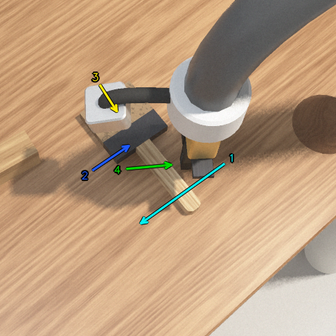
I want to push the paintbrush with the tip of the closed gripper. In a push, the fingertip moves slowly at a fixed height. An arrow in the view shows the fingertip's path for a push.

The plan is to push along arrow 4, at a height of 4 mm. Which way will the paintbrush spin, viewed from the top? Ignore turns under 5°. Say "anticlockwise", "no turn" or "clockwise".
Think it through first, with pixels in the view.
The push goes from (126, 168) to (170, 164).
In the view, it goes mostly right.
The center of mass is at (137, 138).
The push's line passes below the center of mass.
Pushing right, below the center of mass, turns it counterclockwise.
Answer: anticlockwise
